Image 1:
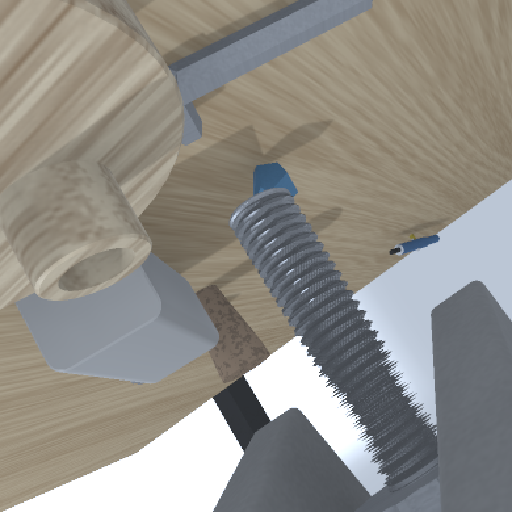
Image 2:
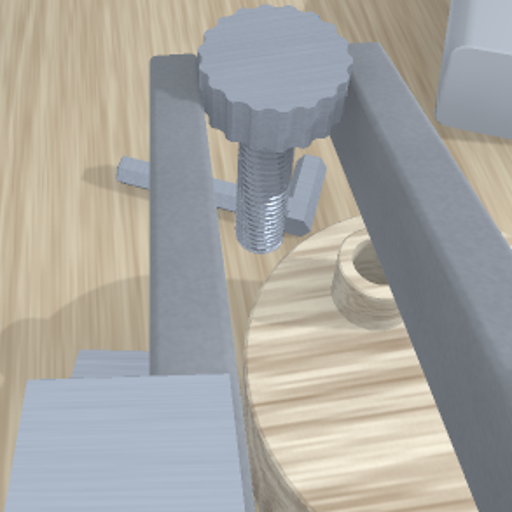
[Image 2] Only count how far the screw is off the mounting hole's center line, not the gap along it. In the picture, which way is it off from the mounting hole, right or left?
left
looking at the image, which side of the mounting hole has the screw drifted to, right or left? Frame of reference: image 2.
left
